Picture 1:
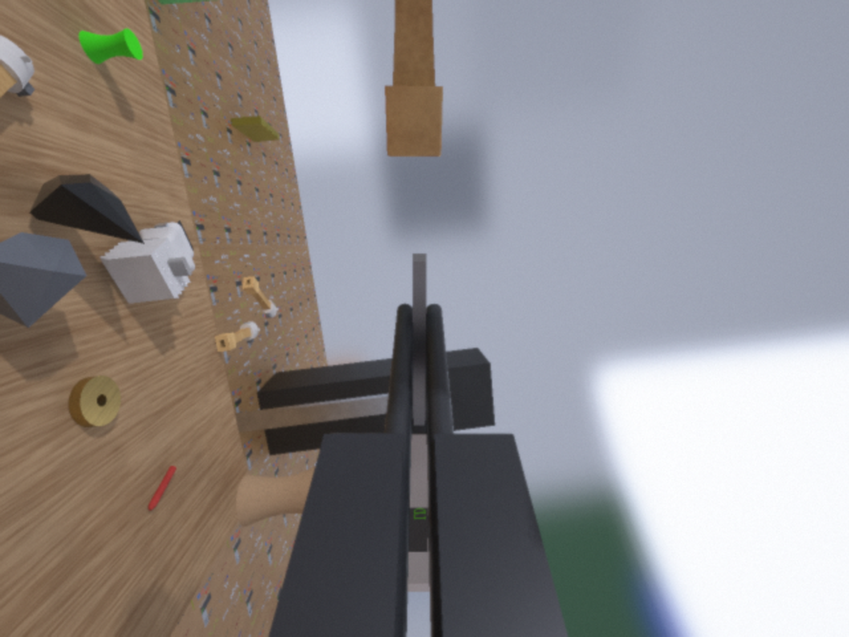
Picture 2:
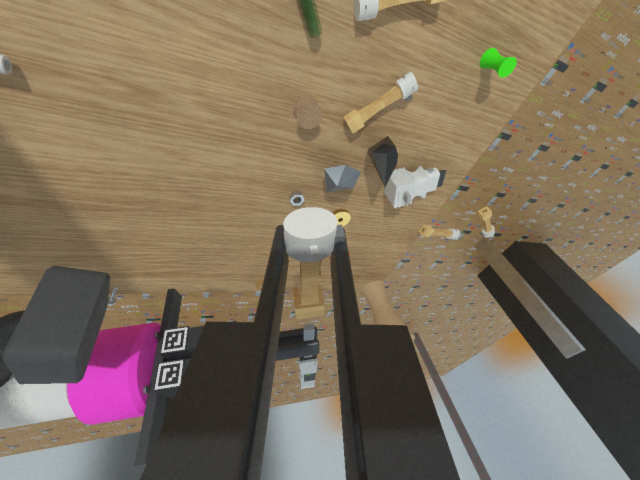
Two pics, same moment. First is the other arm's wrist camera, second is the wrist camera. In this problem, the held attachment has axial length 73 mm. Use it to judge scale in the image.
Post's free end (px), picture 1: x=419, y=257
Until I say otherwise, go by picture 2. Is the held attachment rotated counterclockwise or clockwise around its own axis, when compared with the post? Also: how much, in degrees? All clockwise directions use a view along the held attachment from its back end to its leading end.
0°
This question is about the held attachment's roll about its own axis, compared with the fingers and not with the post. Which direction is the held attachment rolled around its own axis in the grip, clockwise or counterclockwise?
Counterclockwise
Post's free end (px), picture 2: x=309, y=327
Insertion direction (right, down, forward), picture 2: [-0.04, 0.61, 0.79]
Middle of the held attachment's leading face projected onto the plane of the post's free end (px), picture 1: x=414, y=258
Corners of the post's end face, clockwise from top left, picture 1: x=412, y=253, x=426, y=253, x=426, y=261, x=412, y=261
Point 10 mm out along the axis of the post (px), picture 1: x=419, y=221
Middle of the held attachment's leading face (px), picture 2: x=308, y=307
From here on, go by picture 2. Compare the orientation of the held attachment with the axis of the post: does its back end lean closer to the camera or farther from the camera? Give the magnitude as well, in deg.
0°
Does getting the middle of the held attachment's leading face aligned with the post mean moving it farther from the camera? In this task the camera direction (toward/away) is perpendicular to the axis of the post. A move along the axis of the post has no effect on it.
No
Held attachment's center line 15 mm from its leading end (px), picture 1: x=414, y=81
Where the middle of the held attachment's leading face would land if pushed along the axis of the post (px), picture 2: x=307, y=325
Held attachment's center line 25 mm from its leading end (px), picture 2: x=308, y=286
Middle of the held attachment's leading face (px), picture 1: x=414, y=153
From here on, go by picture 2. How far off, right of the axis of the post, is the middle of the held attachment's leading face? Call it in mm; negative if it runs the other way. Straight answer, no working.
-0.9
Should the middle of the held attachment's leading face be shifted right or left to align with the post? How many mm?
0.9 mm right
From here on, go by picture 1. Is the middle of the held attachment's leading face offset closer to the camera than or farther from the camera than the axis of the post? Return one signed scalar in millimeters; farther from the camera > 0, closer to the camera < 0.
-0.7
